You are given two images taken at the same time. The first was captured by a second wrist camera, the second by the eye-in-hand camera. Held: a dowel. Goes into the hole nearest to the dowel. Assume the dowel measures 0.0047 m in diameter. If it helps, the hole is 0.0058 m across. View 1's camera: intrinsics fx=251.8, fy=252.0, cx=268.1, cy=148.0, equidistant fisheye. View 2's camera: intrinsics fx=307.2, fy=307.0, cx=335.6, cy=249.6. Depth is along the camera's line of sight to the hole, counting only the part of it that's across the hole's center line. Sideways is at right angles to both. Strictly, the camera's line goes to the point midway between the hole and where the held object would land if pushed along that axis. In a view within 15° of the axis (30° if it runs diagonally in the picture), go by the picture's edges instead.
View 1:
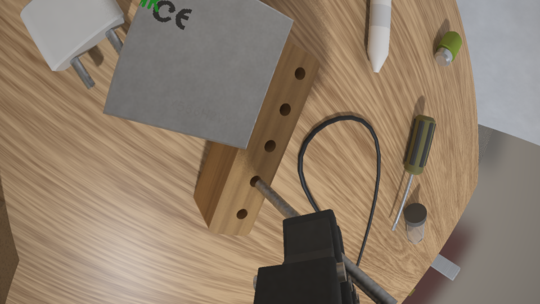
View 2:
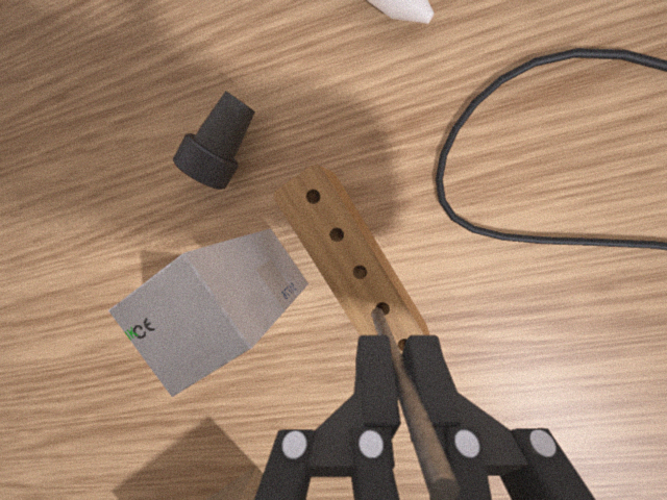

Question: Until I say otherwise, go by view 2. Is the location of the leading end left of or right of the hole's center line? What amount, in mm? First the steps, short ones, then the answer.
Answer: Leading end at (377, 313), hole at (382, 309)
Gap along the axis ≈ 5.9 mm
Pushed straight in, it lands at (377, 308)
Its miss has a component of 5.1 px left
Scale that way ≈ 2.53 px/mm
Offset = 5.1 / 2.53 = 2.0 mm
So: Left, 2.0 mm

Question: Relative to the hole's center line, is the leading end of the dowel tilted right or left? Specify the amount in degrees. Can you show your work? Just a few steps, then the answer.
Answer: Leading end at (377, 313)
50 mm back along its center line: (409, 398)
If it were straight, that would be at (370, 396)
The difference has a component of 39.2 px right
At about 4.58 px/mm, that's 39.2 / 4.58 = 8.6 mm
Its rear end leans asin(8.6 / 50) = 10° that way, so its leading end points left
So: Left, 10°
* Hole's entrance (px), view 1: (255, 181)
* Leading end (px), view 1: (259, 183)
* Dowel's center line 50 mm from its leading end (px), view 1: (343, 263)
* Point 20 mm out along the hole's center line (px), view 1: (277, 202)
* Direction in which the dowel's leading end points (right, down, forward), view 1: [-0.55, -0.42, 0.72]
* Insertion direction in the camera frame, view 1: [-0.48, -0.31, 0.82]
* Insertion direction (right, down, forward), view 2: [0.16, -0.17, 0.97]
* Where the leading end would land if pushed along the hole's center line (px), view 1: (253, 178)
